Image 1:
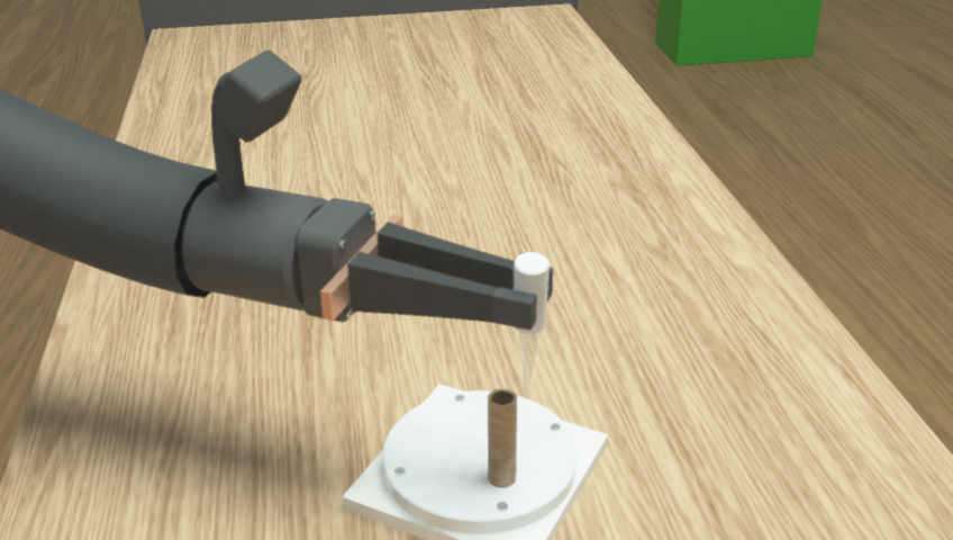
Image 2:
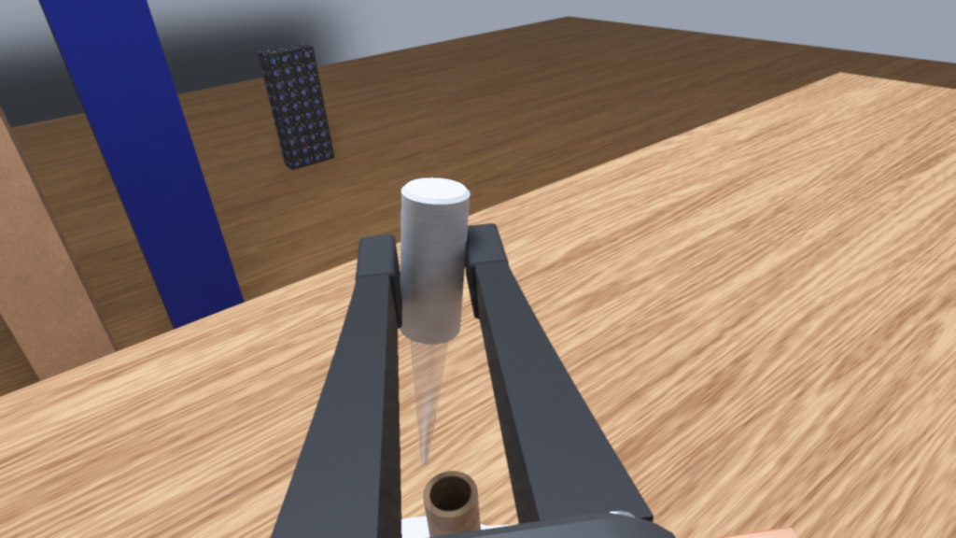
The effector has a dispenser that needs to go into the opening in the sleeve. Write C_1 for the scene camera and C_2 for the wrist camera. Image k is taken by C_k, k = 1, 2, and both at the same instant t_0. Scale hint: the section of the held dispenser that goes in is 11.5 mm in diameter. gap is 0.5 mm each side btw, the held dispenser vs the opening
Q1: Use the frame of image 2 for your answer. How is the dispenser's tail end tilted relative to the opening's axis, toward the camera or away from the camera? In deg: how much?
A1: away, 3 degrees
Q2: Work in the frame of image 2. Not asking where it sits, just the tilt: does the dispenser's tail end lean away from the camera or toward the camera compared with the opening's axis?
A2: away
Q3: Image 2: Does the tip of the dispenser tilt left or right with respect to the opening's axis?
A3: left
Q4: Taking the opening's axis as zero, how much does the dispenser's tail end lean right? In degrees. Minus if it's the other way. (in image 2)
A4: 8
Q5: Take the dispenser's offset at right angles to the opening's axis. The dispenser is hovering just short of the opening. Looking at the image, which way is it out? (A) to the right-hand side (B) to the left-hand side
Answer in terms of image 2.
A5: B
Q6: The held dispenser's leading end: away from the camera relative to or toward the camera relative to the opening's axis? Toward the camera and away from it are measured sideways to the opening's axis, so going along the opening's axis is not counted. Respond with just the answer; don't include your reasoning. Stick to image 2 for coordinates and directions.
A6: away
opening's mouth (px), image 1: (502, 397)
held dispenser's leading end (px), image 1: (526, 391)
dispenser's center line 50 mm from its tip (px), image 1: (529, 323)
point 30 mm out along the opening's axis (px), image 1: (502, 352)
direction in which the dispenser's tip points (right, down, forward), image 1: [0.01, 0.76, 0.64]
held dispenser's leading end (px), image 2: (424, 461)
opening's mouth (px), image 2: (450, 493)
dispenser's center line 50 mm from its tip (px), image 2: (430, 327)
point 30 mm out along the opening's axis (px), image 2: (441, 421)
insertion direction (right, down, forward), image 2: [0.06, 0.85, 0.52]
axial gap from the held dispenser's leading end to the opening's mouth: 2 mm
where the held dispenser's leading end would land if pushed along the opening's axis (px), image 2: (425, 466)
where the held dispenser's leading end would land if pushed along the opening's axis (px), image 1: (526, 394)
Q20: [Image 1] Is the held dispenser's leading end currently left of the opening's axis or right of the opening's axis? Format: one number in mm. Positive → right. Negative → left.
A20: 13
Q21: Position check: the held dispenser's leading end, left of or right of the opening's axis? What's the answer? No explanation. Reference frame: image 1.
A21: right
